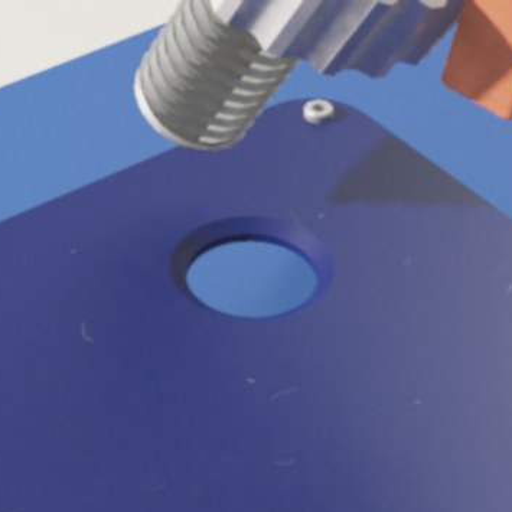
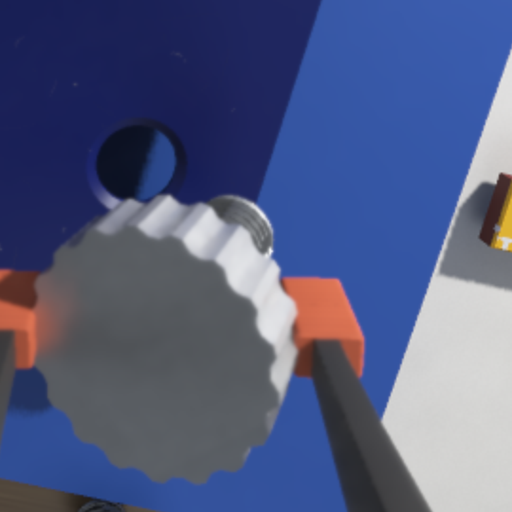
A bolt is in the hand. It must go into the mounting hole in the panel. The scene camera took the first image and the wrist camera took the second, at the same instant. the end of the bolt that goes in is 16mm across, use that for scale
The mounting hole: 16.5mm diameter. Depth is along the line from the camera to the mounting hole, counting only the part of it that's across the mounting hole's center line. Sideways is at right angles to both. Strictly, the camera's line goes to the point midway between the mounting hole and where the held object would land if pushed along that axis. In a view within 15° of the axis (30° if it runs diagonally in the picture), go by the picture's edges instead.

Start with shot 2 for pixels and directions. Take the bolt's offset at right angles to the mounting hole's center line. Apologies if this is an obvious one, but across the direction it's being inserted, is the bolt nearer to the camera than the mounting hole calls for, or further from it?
further
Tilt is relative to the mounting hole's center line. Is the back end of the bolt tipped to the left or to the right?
left
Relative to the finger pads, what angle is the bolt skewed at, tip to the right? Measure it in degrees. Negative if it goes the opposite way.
22
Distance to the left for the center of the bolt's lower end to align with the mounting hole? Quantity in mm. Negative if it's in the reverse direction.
11.2
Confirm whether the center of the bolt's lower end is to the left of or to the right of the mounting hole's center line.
right
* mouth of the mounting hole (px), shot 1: [252, 266]
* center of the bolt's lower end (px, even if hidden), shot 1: [189, 102]
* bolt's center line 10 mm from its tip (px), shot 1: [222, 55]
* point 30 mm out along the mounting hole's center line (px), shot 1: [260, 57]
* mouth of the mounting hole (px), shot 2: [137, 166]
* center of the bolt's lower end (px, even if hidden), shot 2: [234, 233]
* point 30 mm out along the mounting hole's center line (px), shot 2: [160, 226]
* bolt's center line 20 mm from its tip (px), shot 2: [201, 278]
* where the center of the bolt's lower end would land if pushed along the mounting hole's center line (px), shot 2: [220, 209]
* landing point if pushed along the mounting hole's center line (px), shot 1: [189, 179]
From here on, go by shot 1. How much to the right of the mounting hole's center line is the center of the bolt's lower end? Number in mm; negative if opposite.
-8.3
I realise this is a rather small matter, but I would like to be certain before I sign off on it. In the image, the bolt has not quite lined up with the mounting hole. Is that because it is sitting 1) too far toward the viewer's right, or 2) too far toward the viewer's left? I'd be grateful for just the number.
2
